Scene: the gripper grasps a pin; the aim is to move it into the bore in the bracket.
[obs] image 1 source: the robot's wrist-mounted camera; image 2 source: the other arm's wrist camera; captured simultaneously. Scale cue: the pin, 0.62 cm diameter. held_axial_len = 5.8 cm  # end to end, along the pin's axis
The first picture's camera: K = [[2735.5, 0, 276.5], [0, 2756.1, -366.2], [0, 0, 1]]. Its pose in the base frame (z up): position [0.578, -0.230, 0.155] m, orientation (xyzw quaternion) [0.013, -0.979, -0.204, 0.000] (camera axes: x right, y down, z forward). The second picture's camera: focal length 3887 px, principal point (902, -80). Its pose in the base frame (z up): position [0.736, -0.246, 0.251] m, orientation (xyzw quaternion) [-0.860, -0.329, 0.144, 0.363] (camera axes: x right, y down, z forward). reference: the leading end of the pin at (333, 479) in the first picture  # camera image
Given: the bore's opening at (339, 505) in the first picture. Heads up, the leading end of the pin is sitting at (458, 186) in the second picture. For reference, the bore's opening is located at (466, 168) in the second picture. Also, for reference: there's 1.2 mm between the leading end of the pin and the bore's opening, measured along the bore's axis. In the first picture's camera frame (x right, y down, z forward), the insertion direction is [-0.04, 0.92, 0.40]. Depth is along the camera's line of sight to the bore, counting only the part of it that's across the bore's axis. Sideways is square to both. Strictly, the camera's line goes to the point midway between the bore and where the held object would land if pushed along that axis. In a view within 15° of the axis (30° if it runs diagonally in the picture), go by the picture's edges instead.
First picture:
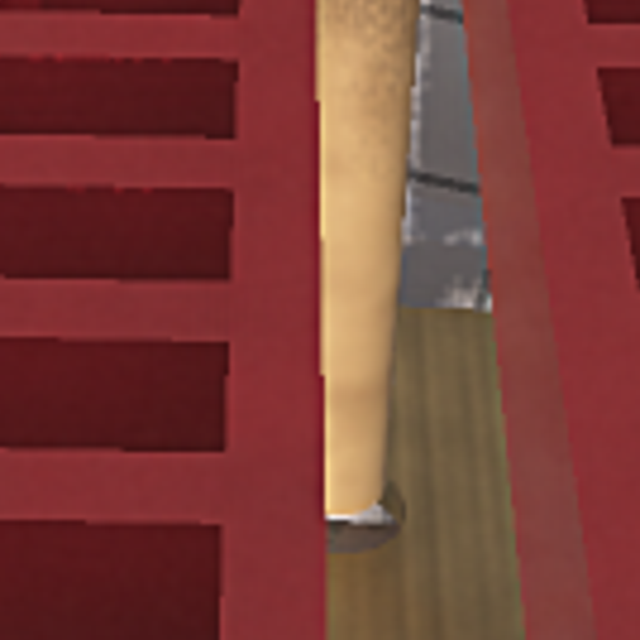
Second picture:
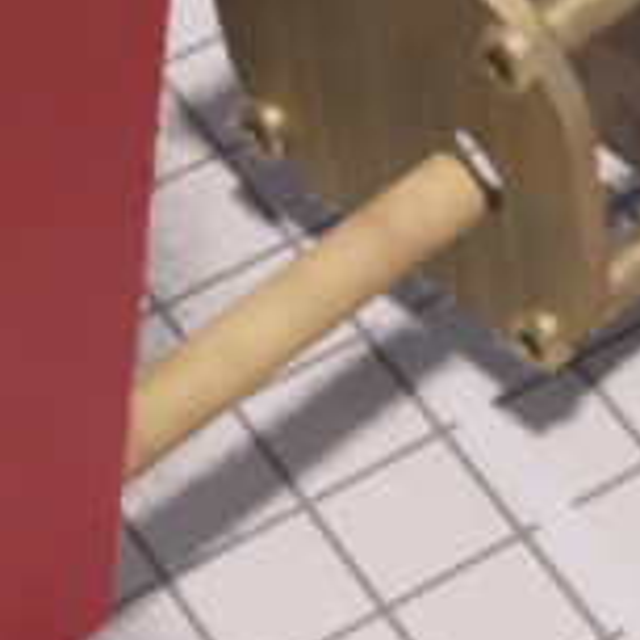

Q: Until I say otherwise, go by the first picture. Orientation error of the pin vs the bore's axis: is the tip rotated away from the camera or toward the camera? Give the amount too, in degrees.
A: 0 degrees
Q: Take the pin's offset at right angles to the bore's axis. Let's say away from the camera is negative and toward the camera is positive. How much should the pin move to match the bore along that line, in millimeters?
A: +0.7 mm
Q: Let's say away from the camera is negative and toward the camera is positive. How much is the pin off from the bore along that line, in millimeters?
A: -0.7 mm
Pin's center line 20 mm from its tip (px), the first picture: (351, 196)
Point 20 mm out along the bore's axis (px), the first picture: (357, 223)
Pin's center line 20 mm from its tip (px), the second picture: (261, 333)
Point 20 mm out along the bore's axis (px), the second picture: (269, 314)
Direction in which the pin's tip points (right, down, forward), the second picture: [0.68, -0.51, 0.52]
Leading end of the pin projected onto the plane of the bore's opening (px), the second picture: (470, 177)
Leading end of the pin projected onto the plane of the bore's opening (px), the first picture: (332, 496)
